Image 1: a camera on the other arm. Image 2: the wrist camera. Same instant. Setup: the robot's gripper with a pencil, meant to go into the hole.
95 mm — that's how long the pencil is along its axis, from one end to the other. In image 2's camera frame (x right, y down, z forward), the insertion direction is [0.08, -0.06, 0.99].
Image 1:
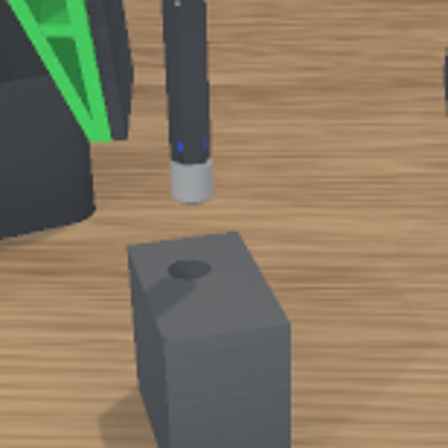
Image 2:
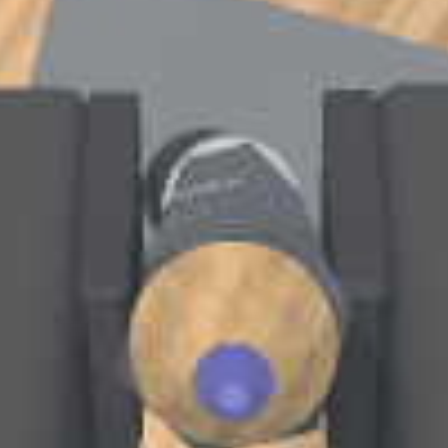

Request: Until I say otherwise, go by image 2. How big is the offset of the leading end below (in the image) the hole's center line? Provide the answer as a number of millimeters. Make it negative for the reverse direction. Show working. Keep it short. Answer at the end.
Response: Leading end at [231, 198], hole at [206, 193]
Gap along the axis ≈ 18.1 mm
Pushed straight in, it lands at [231, 182]
Its miss has a component of 11.1 px toward the top of the picture
Scale that way ≈ 13.08 px/mm
Offset = 11.1 / 13.08 = 0.8 mm
=> -0.8

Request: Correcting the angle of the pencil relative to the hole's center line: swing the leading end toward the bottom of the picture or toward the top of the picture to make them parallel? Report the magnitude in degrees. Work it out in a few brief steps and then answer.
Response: Leading end at [231, 198]
50 mm back along its center line: [232, 266]
If it were straight, that would be at [232, 266]
The difference has a component of 0.0 px toward the bottom of the picture
At about 20.06 px/mm, that's 0.0 / 20.06 = 0.0 mm
Its tail end leans asin(0.0 / 50) = 0° that way
=> 0°
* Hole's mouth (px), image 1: [189, 268]
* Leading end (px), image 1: [192, 197]
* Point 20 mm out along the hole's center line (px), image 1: [185, 187]
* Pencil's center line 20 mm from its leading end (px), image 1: [188, 110]
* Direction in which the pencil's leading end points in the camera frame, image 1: [0.00, 0.86, 0.51]
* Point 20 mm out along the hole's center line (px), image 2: [204, 213]
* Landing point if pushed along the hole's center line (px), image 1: [196, 270]

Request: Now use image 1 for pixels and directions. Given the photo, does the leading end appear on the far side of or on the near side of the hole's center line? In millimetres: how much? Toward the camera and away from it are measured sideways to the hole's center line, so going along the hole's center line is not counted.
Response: Near side, 1.3 mm
